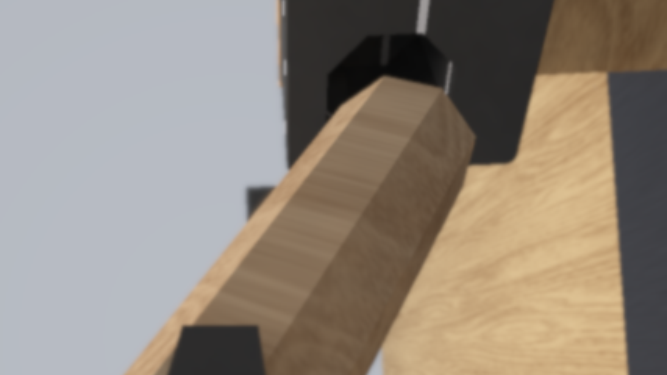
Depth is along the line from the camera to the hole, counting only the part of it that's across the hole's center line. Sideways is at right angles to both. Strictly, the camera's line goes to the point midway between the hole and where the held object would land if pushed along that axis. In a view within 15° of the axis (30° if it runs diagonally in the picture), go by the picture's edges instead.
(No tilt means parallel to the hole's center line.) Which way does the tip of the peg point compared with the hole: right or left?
Right
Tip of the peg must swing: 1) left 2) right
1
